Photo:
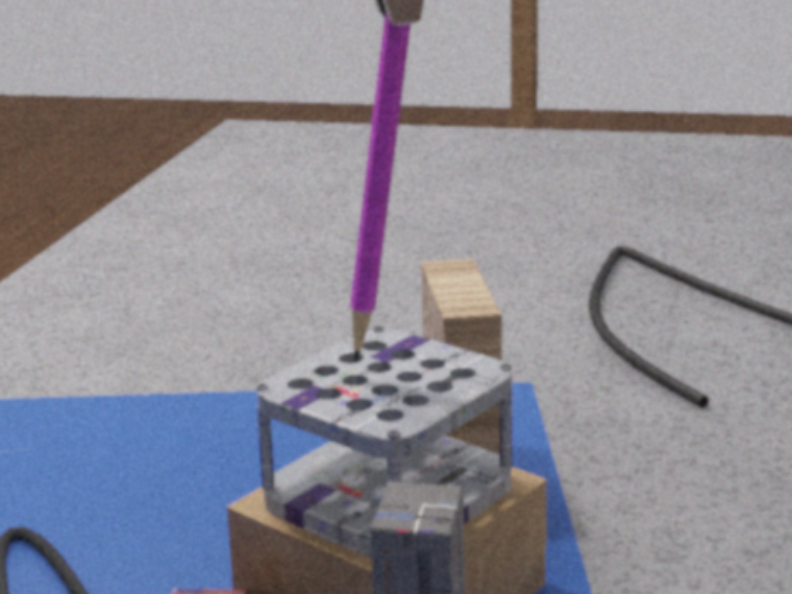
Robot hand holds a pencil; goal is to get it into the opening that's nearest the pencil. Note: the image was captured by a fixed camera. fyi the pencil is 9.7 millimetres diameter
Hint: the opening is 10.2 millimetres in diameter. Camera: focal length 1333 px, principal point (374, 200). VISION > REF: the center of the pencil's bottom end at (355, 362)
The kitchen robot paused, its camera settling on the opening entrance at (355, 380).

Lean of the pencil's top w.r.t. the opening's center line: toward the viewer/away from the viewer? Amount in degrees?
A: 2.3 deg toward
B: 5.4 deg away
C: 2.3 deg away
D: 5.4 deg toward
C
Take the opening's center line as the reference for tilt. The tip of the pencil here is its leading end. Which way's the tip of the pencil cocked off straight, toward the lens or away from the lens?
Toward
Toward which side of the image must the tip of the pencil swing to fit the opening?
Right
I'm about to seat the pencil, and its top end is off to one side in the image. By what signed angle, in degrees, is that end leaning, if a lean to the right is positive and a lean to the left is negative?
8.5°
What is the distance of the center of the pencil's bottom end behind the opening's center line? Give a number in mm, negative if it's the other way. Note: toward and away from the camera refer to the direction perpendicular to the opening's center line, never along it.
0.9
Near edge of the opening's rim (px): (355, 386)
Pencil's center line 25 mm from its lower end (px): (363, 299)
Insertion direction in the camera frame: [0.03, 0.95, 0.30]
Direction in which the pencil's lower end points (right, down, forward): [-0.12, 0.96, 0.25]
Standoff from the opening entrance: 6.7 mm
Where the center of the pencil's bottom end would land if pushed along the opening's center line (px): (356, 379)
